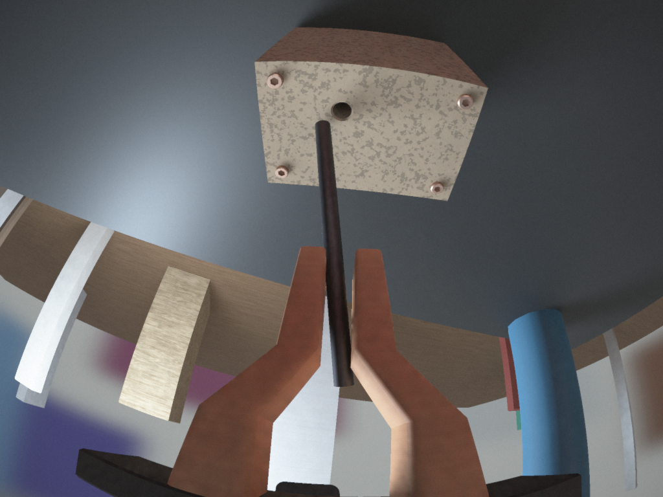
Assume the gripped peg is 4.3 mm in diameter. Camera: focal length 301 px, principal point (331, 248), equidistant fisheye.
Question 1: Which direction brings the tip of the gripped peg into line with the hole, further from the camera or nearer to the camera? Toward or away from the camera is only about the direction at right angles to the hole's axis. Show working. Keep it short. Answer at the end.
Leading end at (322, 125), hole at (342, 111)
Gap along the axis ≈ 2.2 mm
Pushed straight in, it lands at (323, 121)
Its miss has a component of 13.9 px further from the camera
Scale that way ≈ 3.08 px/mm
Offset = 13.9 / 3.08 = 4.5 mm
Answer: nearer
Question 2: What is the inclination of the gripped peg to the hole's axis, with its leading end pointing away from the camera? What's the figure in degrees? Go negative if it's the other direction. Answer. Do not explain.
-19
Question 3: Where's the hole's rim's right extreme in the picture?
(351, 113)
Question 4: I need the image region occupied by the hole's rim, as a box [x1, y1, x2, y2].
[332, 102, 351, 119]
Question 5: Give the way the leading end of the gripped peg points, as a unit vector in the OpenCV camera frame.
[-0.08, -0.95, 0.30]
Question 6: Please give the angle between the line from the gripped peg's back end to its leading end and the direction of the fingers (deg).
22°
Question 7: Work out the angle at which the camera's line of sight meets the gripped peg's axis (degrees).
49°
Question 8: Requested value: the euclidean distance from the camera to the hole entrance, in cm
8.6 cm
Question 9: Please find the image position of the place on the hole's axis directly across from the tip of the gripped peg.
(341, 114)
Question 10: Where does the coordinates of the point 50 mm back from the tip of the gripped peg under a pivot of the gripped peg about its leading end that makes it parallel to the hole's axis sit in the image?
(286, 276)
